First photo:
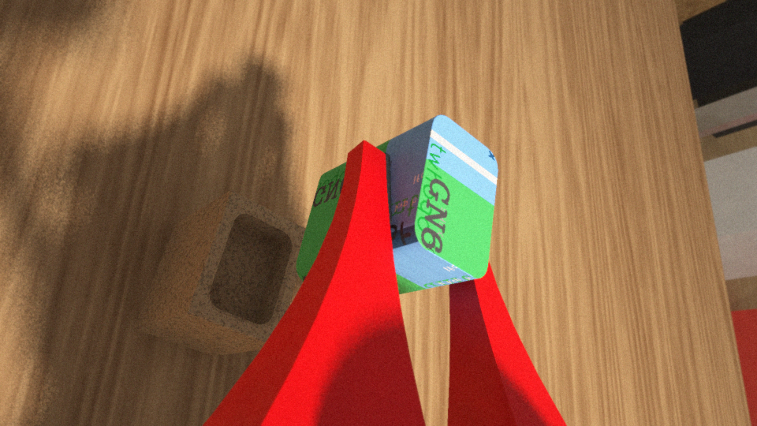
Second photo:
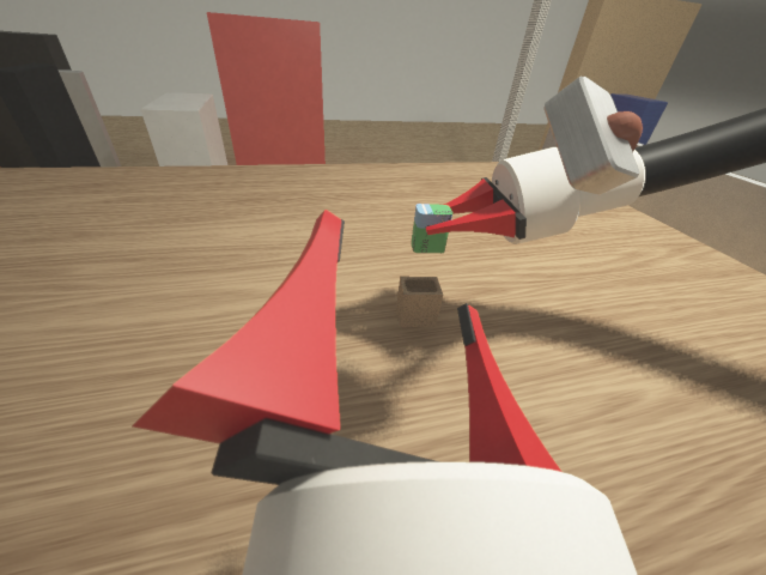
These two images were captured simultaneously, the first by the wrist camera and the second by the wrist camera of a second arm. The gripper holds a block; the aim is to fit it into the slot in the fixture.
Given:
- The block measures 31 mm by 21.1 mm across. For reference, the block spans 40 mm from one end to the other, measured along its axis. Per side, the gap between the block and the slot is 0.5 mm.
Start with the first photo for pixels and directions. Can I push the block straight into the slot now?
Yes. It's lined up and straight, so guide it straight in.
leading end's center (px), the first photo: [341, 236]
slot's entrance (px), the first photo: [255, 267]
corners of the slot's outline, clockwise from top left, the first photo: [240, 207], [296, 236], [270, 328], [206, 303]
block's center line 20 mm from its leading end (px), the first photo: [394, 217]
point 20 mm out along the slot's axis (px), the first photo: [289, 255]
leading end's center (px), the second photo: [427, 247]
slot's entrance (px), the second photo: [421, 284]
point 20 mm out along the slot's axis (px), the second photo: [423, 269]
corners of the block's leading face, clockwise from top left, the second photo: [410, 242], [440, 242], [445, 253], [413, 253]
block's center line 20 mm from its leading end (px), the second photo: [430, 229]
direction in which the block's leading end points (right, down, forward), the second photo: [-0.07, 0.80, 0.60]
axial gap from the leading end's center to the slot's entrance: 45 mm
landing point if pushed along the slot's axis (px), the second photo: [421, 284]
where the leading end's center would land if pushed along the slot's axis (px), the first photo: [255, 267]
